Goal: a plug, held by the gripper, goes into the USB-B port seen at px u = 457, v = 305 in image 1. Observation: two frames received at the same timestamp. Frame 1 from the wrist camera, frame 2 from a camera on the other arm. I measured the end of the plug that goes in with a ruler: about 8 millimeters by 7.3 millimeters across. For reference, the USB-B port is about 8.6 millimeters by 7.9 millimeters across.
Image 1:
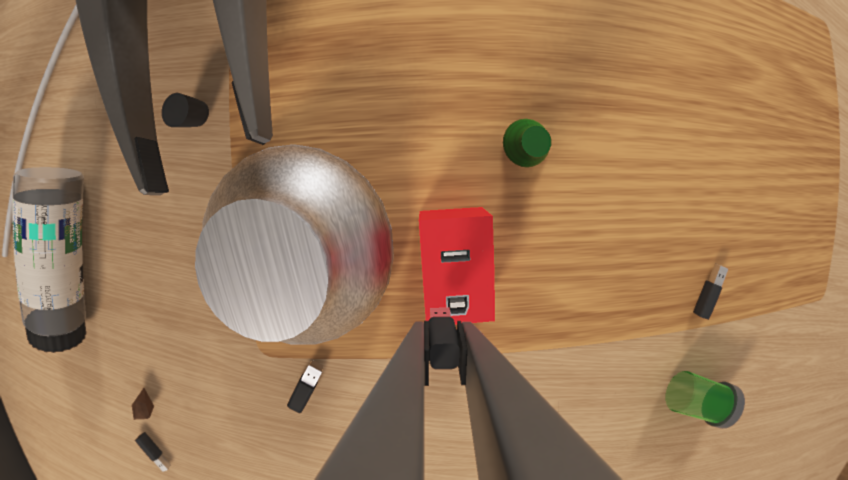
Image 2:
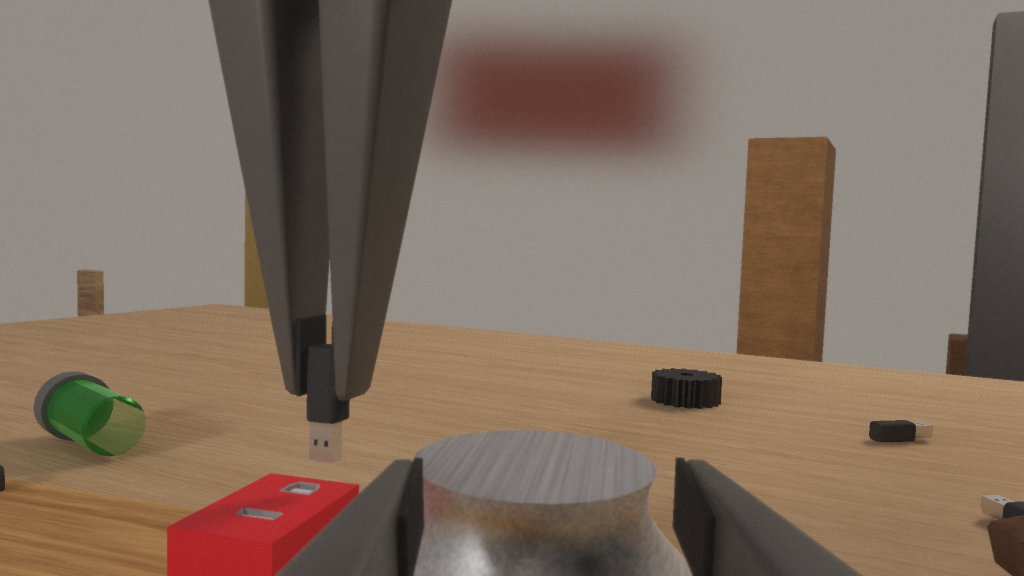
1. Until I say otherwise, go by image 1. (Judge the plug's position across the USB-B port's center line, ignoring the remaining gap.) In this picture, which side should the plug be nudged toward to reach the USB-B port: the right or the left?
It should be nudged toward the right.
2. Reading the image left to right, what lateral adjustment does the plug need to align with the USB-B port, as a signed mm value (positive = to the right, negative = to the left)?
+8.4 mm
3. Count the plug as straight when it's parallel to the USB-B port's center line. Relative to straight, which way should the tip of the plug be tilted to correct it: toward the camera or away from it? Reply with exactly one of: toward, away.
away
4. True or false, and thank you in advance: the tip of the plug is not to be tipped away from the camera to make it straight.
False
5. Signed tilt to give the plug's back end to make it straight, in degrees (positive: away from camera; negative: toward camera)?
-2°
